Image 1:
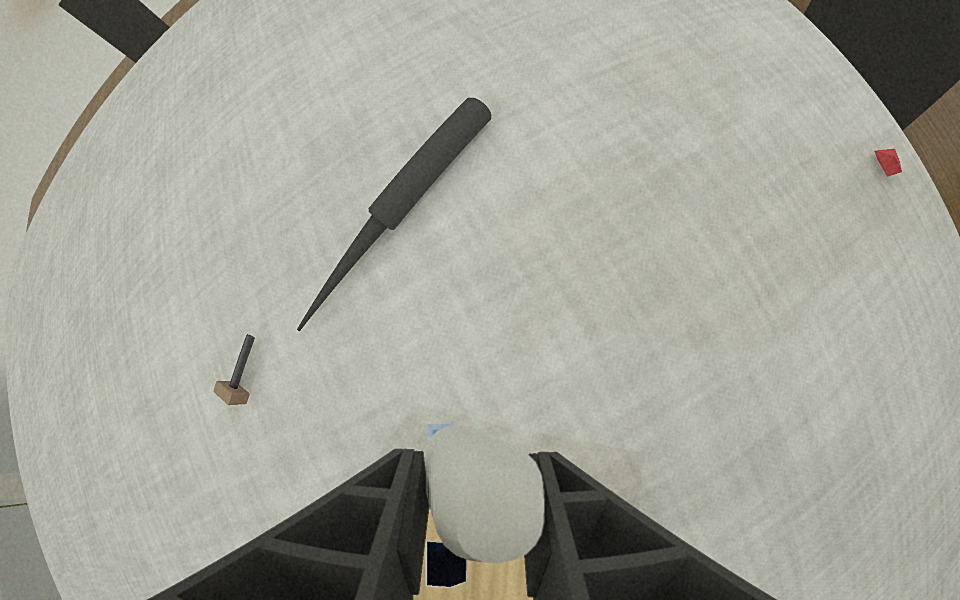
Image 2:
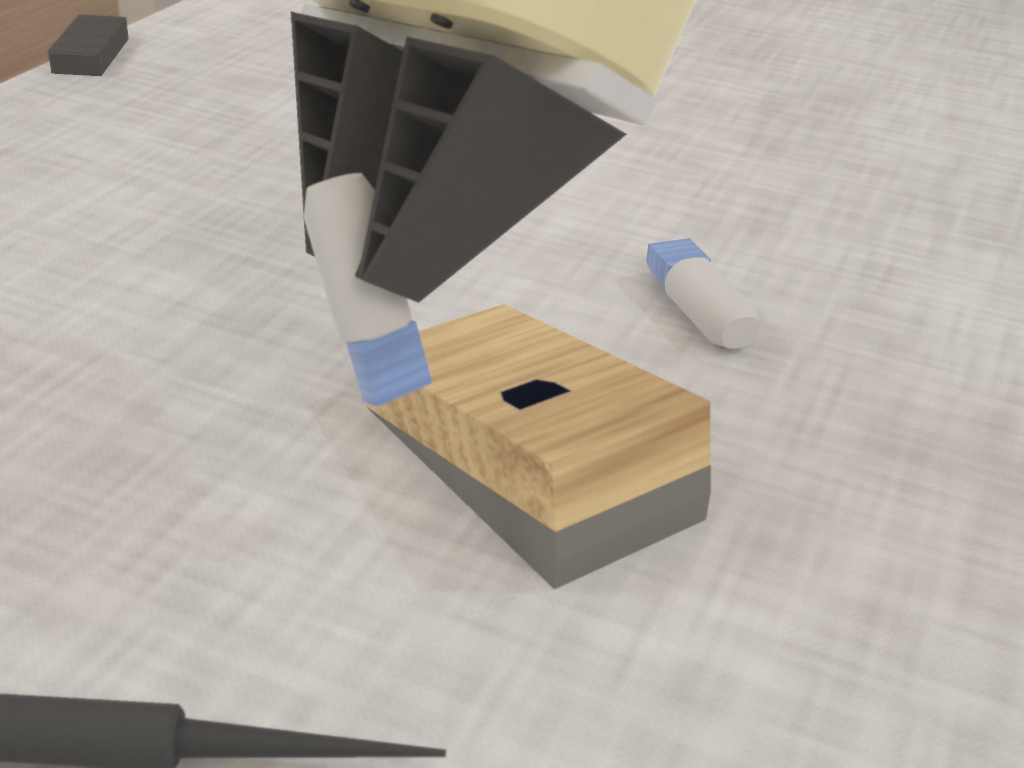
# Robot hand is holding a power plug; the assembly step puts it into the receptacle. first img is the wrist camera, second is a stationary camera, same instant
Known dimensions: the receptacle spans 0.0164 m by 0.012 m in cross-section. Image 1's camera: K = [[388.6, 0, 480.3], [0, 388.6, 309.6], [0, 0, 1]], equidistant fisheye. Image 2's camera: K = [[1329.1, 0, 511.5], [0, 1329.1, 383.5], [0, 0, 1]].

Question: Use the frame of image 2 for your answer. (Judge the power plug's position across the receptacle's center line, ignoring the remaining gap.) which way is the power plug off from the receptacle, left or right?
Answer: left
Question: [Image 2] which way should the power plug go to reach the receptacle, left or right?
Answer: right
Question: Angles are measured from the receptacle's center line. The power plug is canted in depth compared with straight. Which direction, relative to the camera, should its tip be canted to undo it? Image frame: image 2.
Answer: Away from the camera
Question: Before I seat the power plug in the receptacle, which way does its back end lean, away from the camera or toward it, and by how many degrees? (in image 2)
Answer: Away from the camera, by 7 degrees.
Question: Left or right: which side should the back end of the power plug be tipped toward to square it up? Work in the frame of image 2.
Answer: Right
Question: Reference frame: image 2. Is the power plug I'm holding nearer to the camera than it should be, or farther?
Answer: It's nearer than it should be.
